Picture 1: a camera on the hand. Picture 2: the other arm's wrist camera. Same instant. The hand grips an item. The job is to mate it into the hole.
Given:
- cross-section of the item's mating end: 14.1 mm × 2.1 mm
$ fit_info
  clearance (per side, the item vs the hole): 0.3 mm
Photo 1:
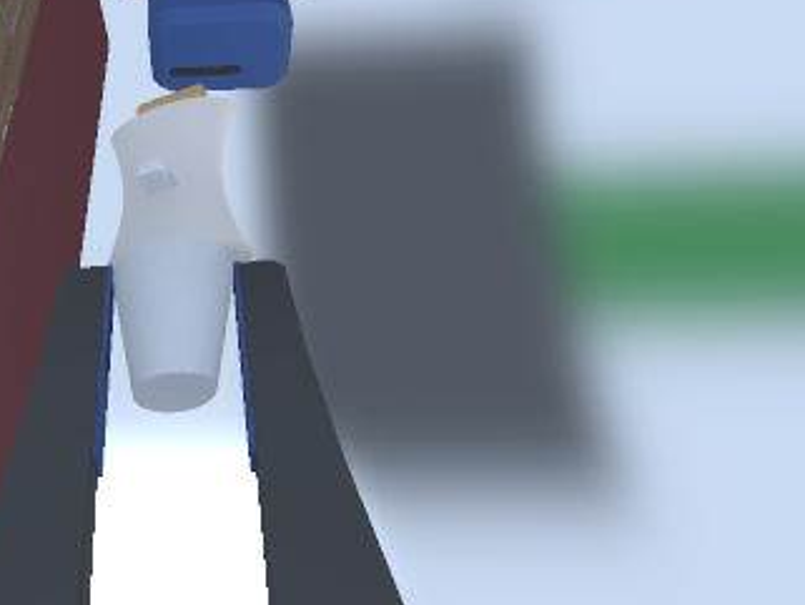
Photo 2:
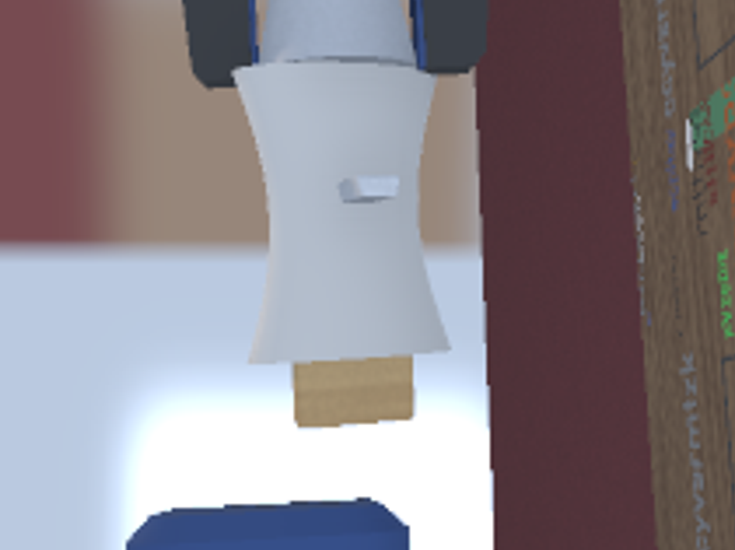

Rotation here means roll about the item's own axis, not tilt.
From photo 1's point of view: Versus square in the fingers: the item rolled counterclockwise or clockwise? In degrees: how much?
counterclockwise, 21°
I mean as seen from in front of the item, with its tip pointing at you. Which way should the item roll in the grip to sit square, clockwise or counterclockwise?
counterclockwise
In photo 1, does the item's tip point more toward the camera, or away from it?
away
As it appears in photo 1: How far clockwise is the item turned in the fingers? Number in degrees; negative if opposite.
-21
